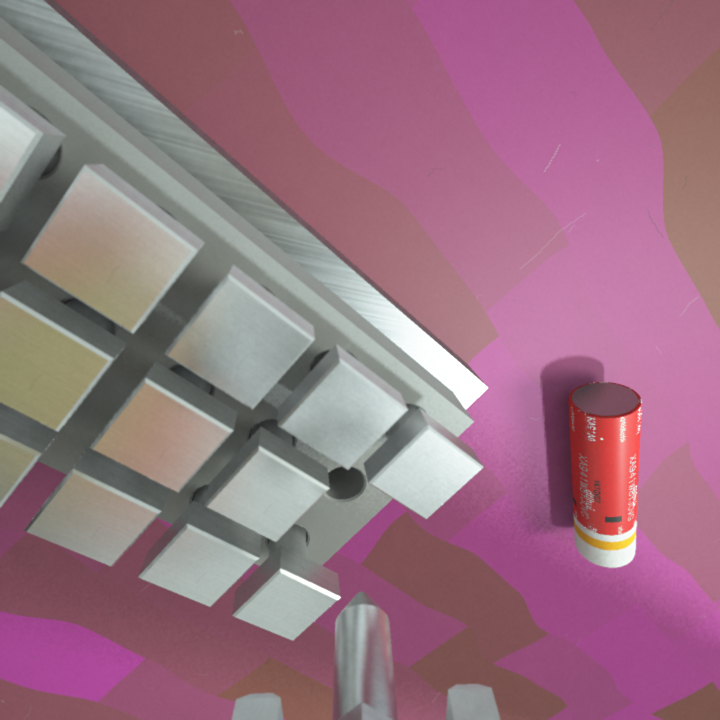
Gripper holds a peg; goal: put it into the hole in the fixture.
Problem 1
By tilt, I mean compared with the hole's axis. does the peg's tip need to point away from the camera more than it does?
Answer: no
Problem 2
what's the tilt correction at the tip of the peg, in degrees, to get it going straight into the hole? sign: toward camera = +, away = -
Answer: +3°
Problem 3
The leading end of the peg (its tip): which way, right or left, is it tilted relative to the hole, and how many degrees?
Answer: Right, 7°
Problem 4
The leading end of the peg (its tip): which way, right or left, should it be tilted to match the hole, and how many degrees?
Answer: Left, 7°
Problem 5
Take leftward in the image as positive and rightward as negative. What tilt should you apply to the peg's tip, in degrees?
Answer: 7°
